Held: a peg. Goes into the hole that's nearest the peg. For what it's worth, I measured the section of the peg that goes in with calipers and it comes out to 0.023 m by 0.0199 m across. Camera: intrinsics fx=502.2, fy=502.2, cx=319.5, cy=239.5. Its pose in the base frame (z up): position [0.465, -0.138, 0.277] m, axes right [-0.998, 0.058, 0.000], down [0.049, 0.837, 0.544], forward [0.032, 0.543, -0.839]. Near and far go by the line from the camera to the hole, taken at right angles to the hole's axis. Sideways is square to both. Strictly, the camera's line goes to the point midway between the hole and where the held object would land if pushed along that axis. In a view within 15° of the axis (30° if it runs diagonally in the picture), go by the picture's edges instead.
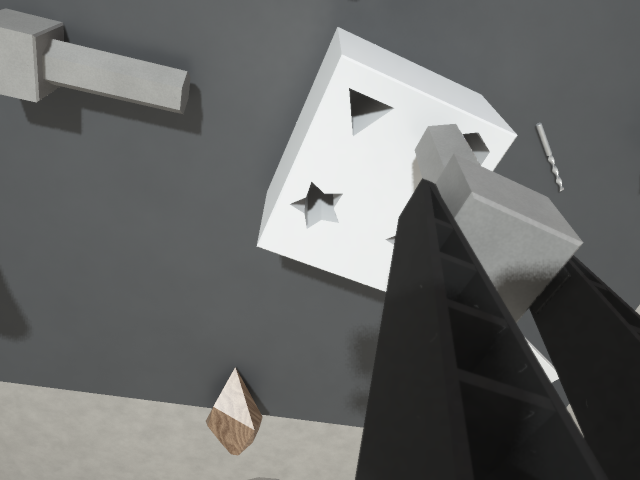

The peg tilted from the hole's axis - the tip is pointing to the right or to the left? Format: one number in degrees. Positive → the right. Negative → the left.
1
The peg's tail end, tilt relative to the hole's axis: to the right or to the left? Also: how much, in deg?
Left, 1°
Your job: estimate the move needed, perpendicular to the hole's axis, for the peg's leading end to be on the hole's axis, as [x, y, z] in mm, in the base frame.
[-13.7, 9.6, 0.0]
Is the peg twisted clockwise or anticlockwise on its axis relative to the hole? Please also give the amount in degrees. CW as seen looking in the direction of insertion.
0°
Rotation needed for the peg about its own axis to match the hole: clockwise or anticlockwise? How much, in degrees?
0°
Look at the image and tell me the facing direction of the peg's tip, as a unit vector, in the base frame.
[-0.07, 0.07, -1.00]
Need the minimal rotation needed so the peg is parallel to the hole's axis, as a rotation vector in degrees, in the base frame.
[-4, -4, 0]
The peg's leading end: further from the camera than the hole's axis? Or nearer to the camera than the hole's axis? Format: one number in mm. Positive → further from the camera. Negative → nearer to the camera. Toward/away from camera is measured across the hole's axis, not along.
-15
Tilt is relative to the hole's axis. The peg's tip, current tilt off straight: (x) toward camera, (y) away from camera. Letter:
y
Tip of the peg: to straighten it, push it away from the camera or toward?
Toward
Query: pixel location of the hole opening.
(464,154)
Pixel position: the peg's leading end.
(441,147)
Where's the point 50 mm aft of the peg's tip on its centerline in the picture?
(461,195)
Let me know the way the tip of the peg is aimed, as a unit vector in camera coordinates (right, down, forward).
[0.07, -0.49, 0.87]
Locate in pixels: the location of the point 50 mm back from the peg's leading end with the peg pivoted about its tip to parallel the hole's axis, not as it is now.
(471,204)
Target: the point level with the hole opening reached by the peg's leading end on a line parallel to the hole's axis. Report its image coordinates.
(435,136)
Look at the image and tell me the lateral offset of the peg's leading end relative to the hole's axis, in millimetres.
17 mm
